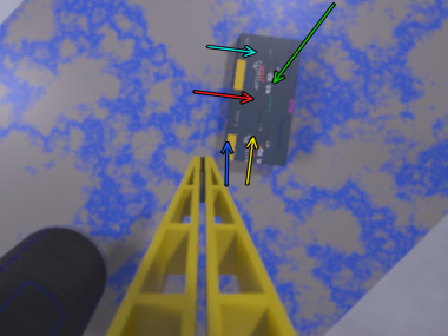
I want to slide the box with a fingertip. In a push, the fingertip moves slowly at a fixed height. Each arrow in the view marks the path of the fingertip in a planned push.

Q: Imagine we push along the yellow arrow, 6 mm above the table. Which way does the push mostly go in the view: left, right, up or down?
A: up

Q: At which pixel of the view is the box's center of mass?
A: (260, 100)

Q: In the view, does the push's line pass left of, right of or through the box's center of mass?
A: Through it

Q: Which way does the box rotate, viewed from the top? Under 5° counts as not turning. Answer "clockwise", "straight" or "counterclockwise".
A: straight
